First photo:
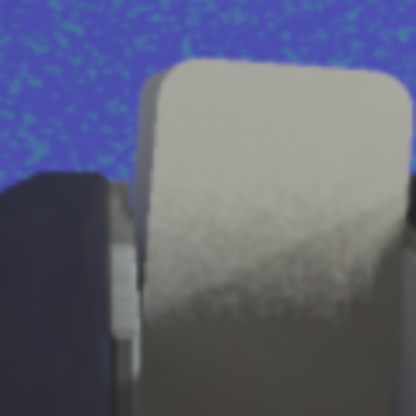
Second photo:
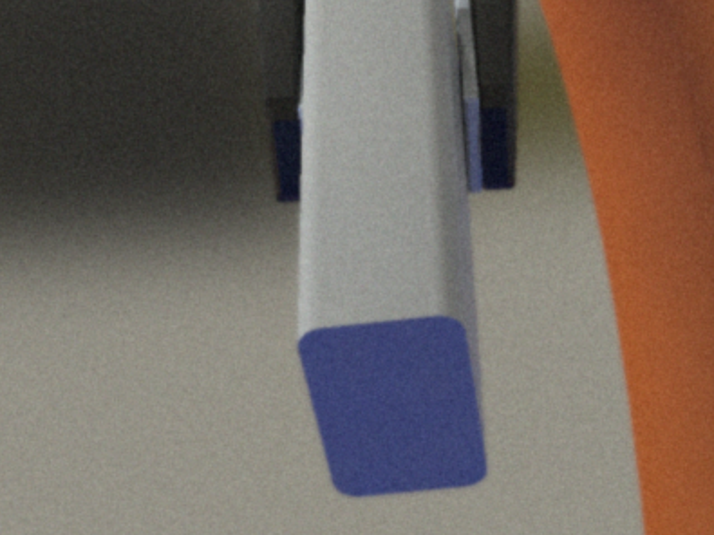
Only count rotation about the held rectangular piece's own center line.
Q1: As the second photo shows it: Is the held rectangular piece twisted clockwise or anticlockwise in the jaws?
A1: anticlockwise
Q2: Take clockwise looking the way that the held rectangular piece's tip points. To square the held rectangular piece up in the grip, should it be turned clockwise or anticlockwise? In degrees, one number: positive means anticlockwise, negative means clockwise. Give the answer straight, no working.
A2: 4
